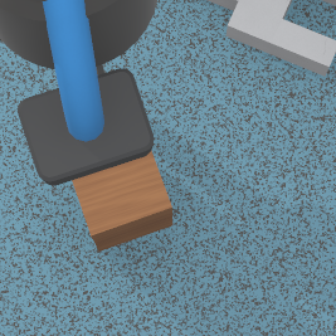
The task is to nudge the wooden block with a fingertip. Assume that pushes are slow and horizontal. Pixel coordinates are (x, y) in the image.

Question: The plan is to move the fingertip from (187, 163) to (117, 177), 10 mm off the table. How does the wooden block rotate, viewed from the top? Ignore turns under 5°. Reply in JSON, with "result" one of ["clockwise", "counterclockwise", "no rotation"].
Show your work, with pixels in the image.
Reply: In the image, it goes mostly left.
The center of mass is at (121, 195). Projected to the push's height, it's at (123, 200).
The push's line passes above the center of mass.
Pushing left, above the center of mass, turns it counterclockwise.
Answer: {"result": "counterclockwise"}
